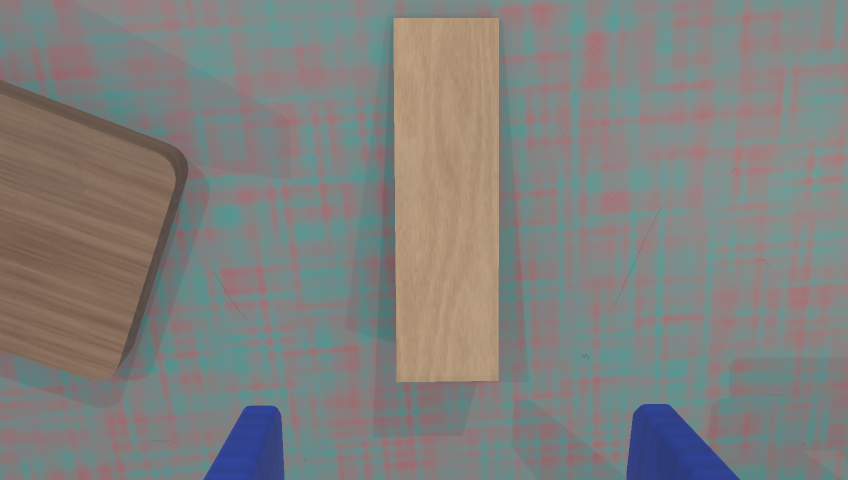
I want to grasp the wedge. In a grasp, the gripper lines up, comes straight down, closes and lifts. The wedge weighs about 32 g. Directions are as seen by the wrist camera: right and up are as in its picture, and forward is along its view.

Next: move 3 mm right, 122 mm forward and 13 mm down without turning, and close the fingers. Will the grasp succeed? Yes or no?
No

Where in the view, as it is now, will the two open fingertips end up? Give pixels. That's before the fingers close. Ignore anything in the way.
[361, 384] and [537, 383]

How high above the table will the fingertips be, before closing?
10 mm

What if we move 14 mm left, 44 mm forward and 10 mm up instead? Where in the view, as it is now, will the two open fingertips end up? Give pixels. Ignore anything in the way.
[258, 348] and [515, 347]

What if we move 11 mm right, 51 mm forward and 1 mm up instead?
[368, 384] and [614, 383]

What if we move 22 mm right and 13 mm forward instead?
[410, 428] and [723, 426]

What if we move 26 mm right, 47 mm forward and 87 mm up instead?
[433, 23] and [685, 26]

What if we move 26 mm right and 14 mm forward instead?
[435, 426] and [745, 424]

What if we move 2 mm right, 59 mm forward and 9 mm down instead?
[335, 415] and [572, 414]
